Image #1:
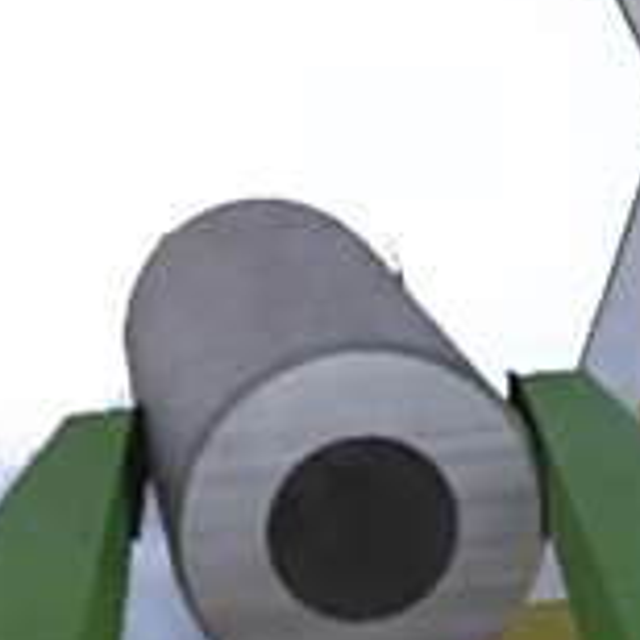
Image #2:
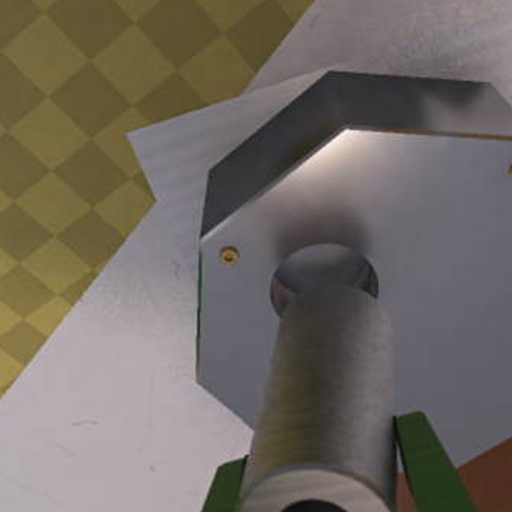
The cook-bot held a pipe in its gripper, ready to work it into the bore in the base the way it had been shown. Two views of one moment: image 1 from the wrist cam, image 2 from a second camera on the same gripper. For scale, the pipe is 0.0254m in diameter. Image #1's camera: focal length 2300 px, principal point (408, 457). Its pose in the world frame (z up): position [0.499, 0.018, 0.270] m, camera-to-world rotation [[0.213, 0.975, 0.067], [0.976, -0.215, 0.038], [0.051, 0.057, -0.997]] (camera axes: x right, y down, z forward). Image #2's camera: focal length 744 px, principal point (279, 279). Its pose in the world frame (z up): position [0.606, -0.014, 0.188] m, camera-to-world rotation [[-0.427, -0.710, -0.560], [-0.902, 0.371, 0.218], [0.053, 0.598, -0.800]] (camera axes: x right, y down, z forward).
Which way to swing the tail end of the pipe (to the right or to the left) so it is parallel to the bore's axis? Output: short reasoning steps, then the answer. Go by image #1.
Leading end at (262, 334)
50 mm back along its center line: (343, 491)
If it were straight, that would be at (259, 402)
The difference has a component of 83.8 px to the right
At about 14.58 px/mm, that's 83.8 / 14.58 = 5.7 mm
Its tail end leans asin(5.7 / 50) = 7° that way, so its leading end points to the left
Answer: left
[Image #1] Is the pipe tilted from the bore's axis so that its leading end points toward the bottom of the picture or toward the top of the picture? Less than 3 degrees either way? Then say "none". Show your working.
Leading end at (262, 334)
50 mm back along its center line: (343, 491)
If it were straight, that would be at (259, 402)
The difference has a component of 90.8 px toward the bottom of the picture
At about 14.42 px/mm, that's 90.8 / 14.42 = 6.3 mm
Its tail end leans asin(6.3 / 50) = 7° that way, so its leading end points toward the top of the picture
Answer: up
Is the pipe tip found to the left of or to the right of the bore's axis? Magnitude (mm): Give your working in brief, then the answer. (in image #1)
Leading end at (262, 334), bore at (274, 310)
Gap along the axis ≈ 18.9 mm
Pushed straight in, it lands at (263, 316)
Its miss has a component of 11.0 px to the left
Scale that way ≈ 10.24 px/mm
Offset = 11.0 / 10.24 = 1.1 mm
Answer: 1.1 mm left
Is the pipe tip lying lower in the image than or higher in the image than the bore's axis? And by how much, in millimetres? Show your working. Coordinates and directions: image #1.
Leading end at (262, 334), bore at (274, 310)
Gap along the axis ≈ 18.9 mm
Pushed straight in, it lands at (263, 316)
Its miss has a component of 5.6 px toward the bottom of the picture
Scale that way ≈ 10.21 px/mm
Offset = 5.6 / 10.21 = 0.5 mm
Answer: 0.5 mm lower
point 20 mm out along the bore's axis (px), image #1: (274, 329)
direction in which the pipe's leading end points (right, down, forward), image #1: [-0.17, -0.27, 0.95]
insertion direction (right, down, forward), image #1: [-0.06, -0.15, 0.99]
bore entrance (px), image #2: (324, 291)
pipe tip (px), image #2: (335, 334)
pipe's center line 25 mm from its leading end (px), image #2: (328, 400)
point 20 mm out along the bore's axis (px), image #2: (331, 340)
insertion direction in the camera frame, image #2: [-0.03, -0.53, 0.85]
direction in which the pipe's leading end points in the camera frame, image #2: [0.12, -0.44, 0.89]
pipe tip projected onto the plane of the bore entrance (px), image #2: (328, 288)
